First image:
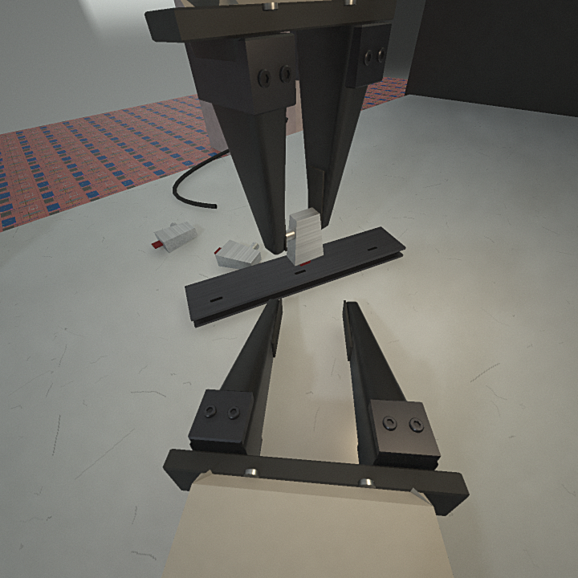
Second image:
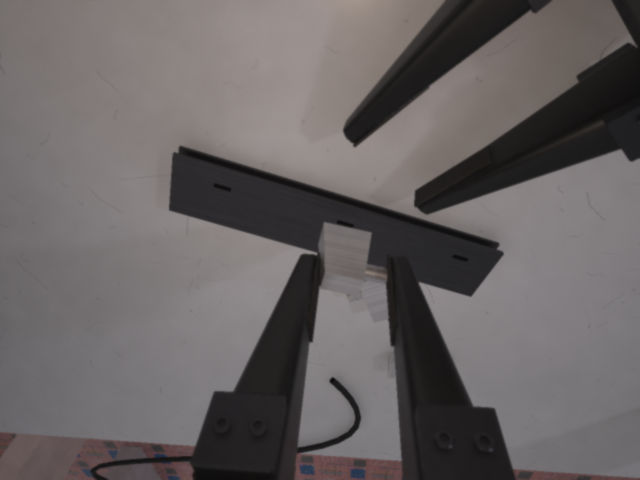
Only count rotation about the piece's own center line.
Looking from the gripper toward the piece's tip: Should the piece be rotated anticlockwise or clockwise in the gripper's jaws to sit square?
Anticlockwise
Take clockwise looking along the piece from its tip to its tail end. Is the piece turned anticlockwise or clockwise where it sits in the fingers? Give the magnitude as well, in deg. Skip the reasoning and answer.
13° anticlockwise
